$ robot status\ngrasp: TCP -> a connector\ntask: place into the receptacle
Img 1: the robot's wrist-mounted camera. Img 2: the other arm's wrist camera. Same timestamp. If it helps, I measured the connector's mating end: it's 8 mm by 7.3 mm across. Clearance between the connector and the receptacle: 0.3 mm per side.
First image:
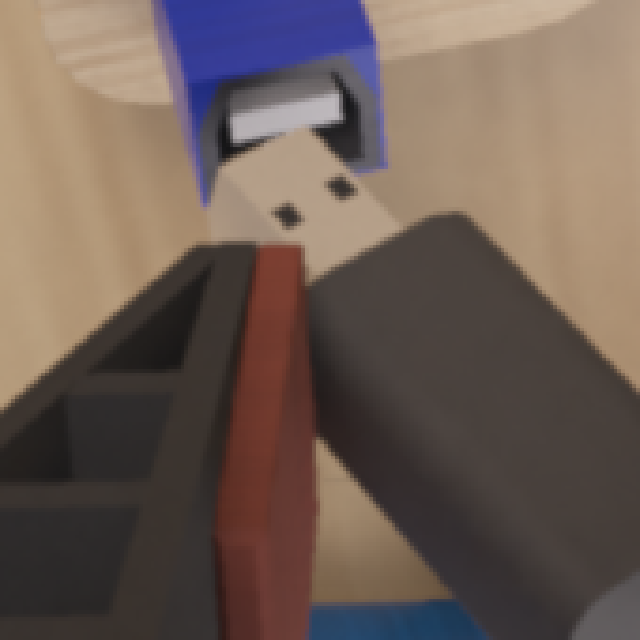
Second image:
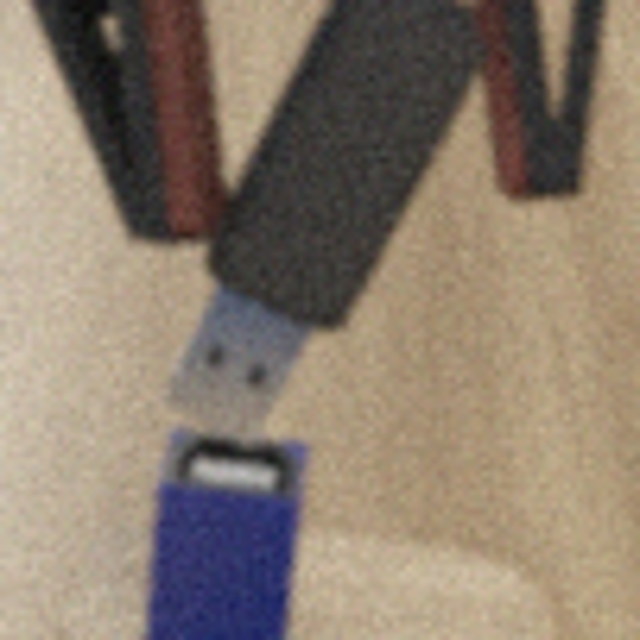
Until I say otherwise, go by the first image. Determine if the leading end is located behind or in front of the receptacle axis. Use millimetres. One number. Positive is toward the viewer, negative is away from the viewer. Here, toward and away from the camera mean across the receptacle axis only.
0.6
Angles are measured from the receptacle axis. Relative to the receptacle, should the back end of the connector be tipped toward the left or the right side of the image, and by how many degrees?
Toward the left side, 20.0 degrees
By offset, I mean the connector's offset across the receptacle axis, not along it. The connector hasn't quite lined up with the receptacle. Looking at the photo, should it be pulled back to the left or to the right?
It should be pulled back to the right.
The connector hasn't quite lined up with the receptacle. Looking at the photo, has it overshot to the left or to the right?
It has overshot to the left.
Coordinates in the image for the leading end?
(265, 186)
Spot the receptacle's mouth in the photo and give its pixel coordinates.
(289, 127)
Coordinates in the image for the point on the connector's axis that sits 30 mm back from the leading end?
(575, 527)
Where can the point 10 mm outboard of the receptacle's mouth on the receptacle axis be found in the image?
(327, 251)
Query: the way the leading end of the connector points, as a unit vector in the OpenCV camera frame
[-0.59, -0.57, 0.57]
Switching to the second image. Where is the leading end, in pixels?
(210, 407)
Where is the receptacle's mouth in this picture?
(234, 463)
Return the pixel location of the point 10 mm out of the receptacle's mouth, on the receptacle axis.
(245, 349)
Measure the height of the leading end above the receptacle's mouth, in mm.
4.5 mm
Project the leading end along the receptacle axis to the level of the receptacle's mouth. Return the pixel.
(205, 458)
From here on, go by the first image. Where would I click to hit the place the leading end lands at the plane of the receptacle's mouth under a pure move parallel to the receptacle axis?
(249, 132)
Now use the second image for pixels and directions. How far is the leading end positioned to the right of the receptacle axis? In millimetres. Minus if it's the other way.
-2.3
